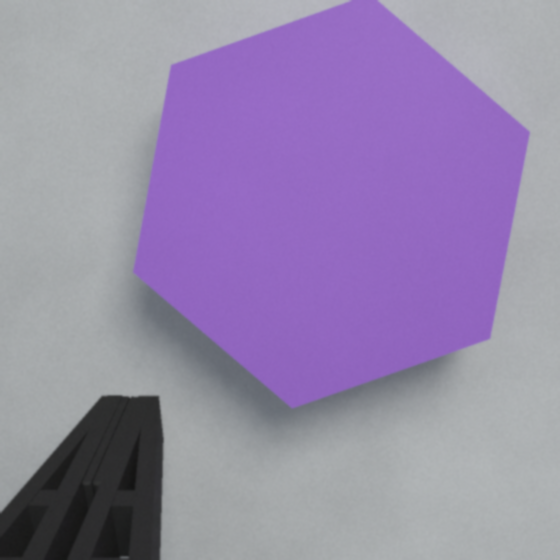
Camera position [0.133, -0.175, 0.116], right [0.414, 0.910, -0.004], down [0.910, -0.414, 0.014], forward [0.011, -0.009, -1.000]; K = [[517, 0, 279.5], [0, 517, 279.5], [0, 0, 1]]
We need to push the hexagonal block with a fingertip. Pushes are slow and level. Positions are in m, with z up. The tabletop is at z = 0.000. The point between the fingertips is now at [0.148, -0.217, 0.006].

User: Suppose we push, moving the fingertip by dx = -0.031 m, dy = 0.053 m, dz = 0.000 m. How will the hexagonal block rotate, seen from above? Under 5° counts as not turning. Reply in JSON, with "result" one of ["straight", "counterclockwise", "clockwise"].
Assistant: {"result": "clockwise"}
